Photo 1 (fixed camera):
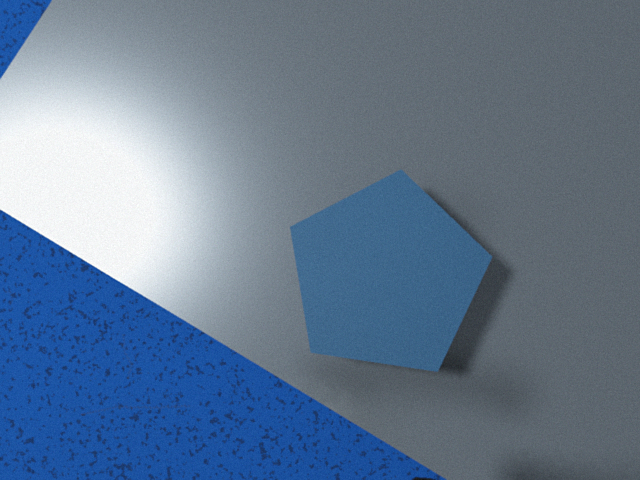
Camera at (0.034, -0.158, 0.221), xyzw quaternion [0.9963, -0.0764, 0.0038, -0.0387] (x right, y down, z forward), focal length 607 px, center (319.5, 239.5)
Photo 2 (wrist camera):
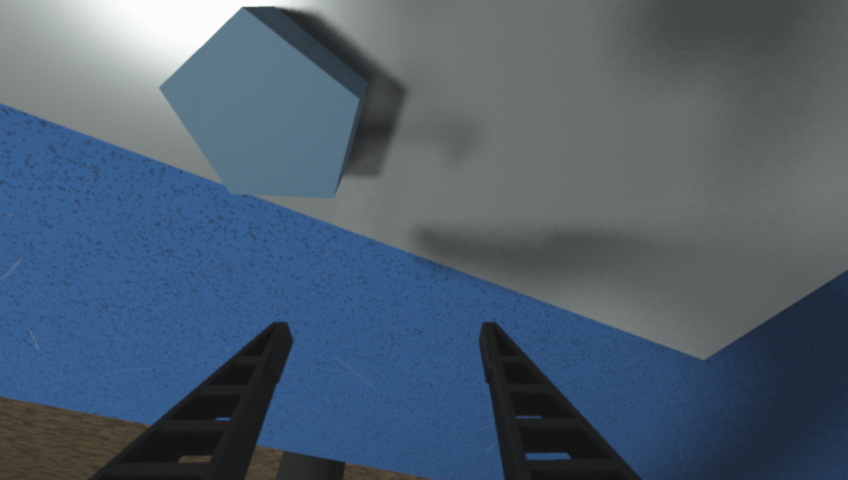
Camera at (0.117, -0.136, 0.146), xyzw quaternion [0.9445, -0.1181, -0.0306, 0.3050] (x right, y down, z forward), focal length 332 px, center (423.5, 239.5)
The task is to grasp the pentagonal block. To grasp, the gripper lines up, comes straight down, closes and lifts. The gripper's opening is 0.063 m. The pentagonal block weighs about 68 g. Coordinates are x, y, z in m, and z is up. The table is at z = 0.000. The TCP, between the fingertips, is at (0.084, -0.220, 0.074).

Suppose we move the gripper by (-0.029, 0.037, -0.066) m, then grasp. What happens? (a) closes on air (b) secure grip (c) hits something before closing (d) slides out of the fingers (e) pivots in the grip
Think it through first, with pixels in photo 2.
Open fingertips: (237, 169) and (381, 170)
Their height above the table: 0.008 m
Way in: clear.
The fingers overlap it by 0.019 m from their tips.
Width at the pads: 0.043 m
Once gripped, the pads press on it about 20° from head-on.
Weight: about 68 g
Center of mass: (280, 115), 0.026 m horizontally from the middle of where it's gripped
The pads can hold that.
Answer: b
